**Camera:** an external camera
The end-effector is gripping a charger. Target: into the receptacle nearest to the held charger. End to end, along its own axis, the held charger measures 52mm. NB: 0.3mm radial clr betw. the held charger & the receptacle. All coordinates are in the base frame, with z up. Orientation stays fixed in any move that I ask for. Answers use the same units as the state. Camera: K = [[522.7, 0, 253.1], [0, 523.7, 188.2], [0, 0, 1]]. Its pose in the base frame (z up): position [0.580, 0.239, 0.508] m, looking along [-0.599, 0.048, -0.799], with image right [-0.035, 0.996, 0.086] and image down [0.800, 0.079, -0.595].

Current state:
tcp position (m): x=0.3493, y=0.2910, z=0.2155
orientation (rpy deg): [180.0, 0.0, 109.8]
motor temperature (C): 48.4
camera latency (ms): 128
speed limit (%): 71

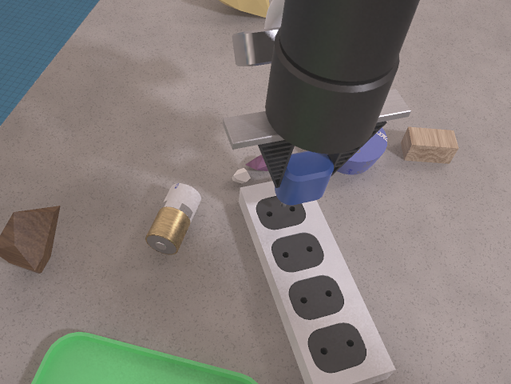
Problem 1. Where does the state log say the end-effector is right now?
x=0.3493, y=0.2910, z=0.2155
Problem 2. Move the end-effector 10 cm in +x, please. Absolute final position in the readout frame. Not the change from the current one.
x=0.4493, y=0.2910, z=0.2155
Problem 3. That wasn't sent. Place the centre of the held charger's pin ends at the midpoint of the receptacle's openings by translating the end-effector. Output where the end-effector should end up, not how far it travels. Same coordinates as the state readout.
x=0.3514, y=0.2815, z=0.2057
